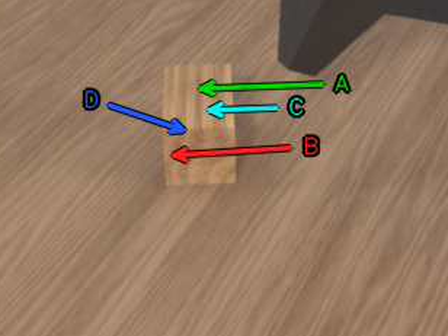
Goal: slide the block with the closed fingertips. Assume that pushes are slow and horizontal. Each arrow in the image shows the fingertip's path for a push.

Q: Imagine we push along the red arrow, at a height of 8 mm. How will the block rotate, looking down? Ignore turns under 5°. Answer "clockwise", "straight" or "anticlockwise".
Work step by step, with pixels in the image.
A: The push goes from (289, 147) to (174, 155).
In the image, it goes mostly left.
The center of mass is at (199, 122). Projected to the push's height, it's at (199, 135).
The push's line passes below the center of mass.
Pushing left, below the center of mass, turns it clockwise.
Answer: clockwise
